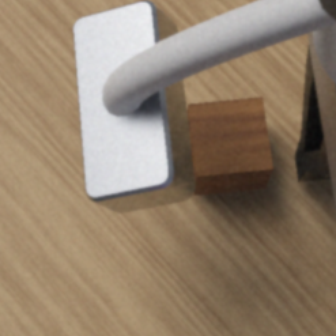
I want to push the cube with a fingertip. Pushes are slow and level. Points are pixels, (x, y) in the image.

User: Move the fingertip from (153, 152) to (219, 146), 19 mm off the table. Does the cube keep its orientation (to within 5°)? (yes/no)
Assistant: yes
